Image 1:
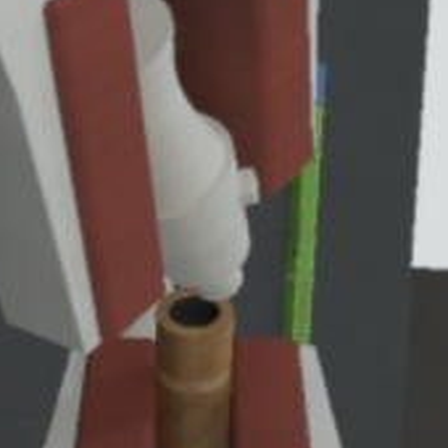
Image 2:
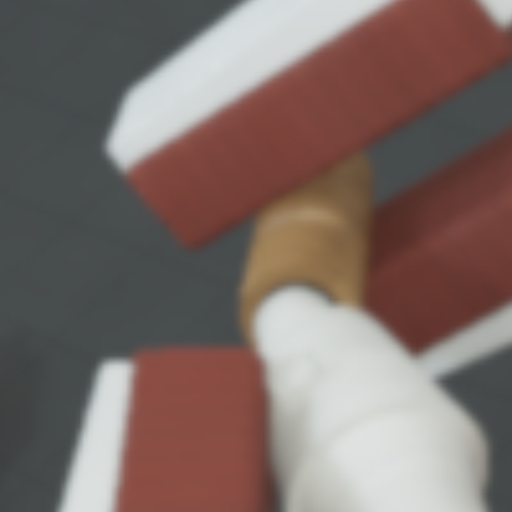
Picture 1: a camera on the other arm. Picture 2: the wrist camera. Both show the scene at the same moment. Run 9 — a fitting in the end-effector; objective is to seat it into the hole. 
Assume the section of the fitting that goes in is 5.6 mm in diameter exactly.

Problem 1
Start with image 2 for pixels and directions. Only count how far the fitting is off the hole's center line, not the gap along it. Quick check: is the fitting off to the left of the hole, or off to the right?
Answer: It's off to the left.

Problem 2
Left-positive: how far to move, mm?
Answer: -0.7 mm

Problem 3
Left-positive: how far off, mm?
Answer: 0.7 mm

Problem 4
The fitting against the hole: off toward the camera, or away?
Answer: toward the camera

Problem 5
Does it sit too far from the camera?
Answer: No.

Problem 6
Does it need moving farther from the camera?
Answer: Yes.

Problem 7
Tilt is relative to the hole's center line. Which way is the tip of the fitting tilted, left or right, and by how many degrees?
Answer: Left, 24 degrees

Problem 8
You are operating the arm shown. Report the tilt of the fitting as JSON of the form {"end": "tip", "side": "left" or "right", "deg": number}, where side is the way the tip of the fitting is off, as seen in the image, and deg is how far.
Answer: {"end": "tip", "side": "left", "deg": 24}

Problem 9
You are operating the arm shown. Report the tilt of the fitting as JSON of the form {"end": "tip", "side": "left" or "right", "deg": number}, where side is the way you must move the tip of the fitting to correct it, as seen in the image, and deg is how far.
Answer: {"end": "tip", "side": "right", "deg": 24}
